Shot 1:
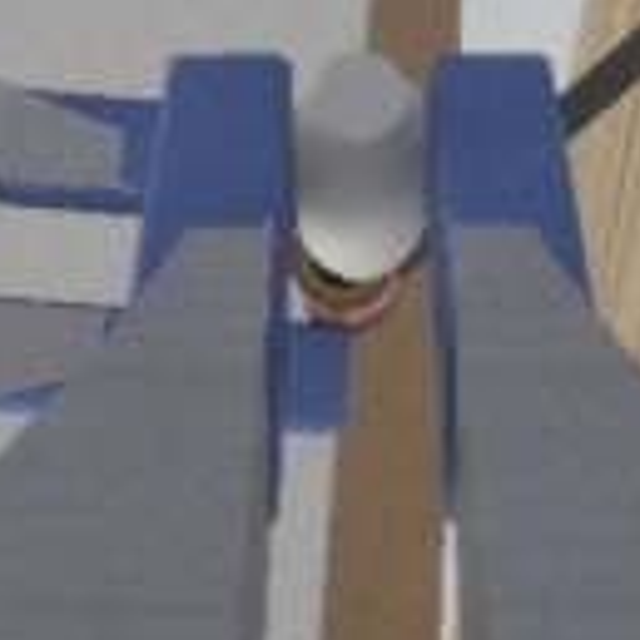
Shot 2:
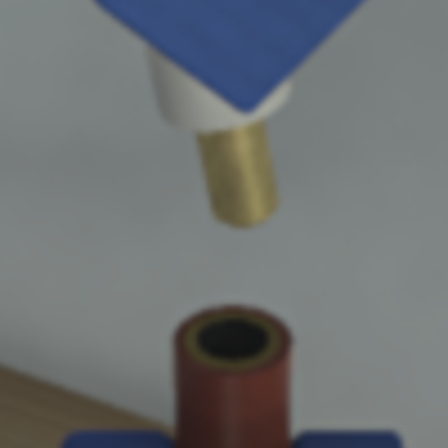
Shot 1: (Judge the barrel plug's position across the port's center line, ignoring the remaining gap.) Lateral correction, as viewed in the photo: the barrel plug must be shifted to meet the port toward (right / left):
Left
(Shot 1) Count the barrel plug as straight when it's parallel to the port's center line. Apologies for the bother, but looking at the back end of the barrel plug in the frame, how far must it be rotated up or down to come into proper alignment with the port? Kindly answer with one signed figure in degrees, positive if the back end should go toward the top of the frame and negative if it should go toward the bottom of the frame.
-10°
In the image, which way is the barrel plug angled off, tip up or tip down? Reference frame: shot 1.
Tip down
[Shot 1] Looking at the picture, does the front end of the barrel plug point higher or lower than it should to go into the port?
lower
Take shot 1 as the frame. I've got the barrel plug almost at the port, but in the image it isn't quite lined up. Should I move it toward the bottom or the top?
top
